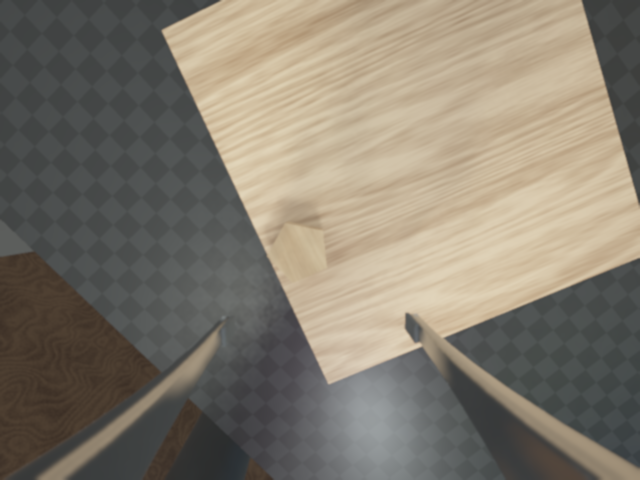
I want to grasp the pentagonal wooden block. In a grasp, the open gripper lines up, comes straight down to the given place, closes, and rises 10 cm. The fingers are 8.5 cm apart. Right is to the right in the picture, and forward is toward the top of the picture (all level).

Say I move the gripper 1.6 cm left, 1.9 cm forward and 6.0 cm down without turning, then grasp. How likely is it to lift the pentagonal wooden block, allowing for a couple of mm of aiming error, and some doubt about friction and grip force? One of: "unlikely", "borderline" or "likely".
likely

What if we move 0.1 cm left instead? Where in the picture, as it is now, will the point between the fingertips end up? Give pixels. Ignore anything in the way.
(318, 321)

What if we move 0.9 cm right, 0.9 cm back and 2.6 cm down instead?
(335, 317)

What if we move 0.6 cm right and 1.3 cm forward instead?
(331, 297)

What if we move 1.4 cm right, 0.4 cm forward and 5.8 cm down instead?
(338, 281)
